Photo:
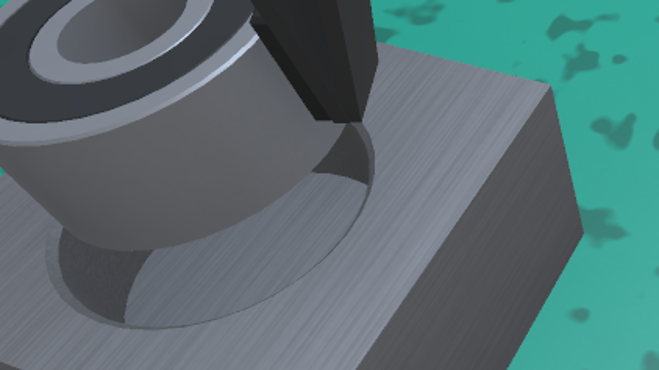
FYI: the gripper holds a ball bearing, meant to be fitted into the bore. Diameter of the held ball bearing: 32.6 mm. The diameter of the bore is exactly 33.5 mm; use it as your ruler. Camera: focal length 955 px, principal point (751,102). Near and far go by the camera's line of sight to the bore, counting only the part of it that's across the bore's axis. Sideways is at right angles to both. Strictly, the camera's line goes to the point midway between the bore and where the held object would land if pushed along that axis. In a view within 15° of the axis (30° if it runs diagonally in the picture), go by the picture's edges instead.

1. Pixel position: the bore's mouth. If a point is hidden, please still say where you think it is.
(216,194)
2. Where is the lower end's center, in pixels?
(208,129)
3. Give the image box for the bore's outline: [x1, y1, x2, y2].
[55, 91, 367, 322]
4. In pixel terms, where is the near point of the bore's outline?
(274,287)
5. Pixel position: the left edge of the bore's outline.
(59,275)
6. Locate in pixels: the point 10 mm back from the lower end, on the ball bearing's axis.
(157,64)
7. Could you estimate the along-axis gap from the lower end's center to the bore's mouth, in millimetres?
8
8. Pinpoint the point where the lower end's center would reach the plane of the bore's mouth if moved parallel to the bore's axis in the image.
(237,175)
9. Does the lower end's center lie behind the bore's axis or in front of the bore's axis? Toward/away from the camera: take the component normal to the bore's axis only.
Behind
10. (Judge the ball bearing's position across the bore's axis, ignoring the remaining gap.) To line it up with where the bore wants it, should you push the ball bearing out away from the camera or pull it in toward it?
Pull in
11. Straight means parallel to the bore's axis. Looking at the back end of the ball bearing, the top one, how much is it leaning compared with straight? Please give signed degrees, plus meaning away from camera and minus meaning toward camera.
+4°
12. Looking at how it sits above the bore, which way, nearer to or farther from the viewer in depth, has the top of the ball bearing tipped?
Away from the viewer
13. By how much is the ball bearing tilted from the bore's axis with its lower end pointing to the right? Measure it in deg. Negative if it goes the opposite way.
5
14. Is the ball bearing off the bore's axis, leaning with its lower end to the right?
Yes
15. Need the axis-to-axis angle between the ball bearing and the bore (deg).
6
